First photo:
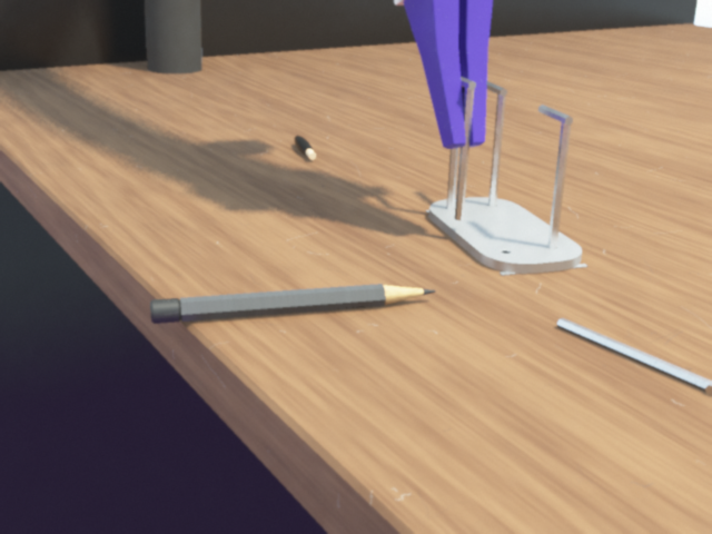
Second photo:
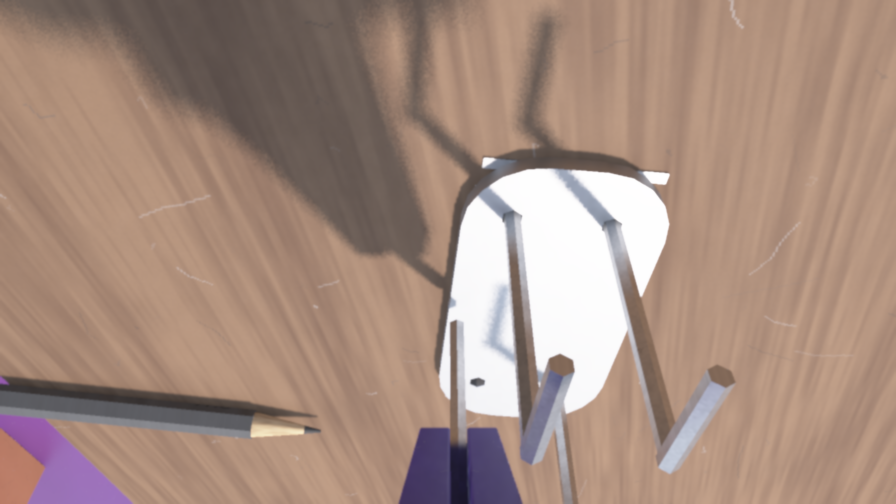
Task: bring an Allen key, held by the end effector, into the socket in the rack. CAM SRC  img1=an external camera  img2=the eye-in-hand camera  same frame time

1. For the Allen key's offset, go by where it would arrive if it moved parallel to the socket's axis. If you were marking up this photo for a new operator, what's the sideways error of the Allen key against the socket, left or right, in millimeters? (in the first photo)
Left, 24 mm
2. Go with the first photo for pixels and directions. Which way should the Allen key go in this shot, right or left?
It should go right.
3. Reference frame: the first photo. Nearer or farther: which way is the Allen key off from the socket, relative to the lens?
Farther
